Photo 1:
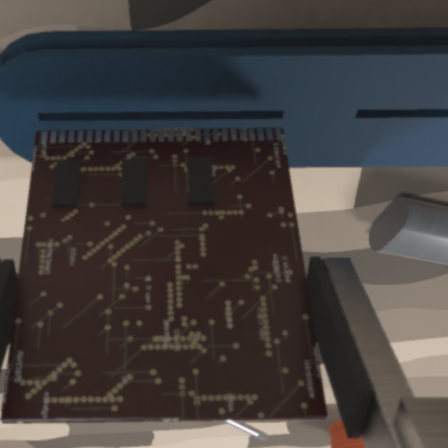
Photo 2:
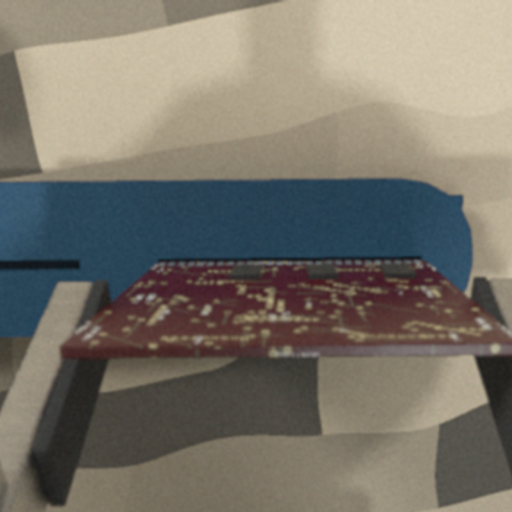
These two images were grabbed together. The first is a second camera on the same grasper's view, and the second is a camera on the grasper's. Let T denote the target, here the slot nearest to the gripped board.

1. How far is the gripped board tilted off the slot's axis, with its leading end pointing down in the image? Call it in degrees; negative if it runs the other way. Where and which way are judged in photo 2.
0

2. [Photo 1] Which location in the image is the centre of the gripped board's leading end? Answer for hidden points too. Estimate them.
(159, 131)

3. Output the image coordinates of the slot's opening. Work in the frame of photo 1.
(160, 115)

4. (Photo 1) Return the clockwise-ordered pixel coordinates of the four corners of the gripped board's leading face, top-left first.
(39, 129), (279, 126), (278, 132), (40, 135)

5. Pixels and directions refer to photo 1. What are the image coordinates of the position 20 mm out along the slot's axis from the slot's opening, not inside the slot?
(161, 182)

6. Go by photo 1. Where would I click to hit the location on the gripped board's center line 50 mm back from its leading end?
(162, 325)

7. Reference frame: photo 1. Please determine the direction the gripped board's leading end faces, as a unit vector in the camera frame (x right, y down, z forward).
[-0.01, -0.87, 0.50]

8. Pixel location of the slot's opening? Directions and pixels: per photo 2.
(290, 263)

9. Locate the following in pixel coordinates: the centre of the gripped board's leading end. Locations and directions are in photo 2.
(291, 265)

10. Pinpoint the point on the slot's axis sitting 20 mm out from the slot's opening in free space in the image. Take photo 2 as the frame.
(290, 278)

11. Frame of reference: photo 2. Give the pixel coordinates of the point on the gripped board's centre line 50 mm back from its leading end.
(290, 317)

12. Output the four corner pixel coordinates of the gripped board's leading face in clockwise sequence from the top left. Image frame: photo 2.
(161, 262), (421, 260), (421, 268), (161, 270)

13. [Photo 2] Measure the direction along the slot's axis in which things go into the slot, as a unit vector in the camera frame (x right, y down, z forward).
[0.00, -0.26, 0.97]

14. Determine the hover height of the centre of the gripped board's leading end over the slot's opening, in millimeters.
5 mm

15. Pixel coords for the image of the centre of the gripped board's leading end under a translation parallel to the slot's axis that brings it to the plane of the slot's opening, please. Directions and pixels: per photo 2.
(291, 262)

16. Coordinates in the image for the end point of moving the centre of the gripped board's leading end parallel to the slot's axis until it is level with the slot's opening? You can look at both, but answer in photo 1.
(159, 116)
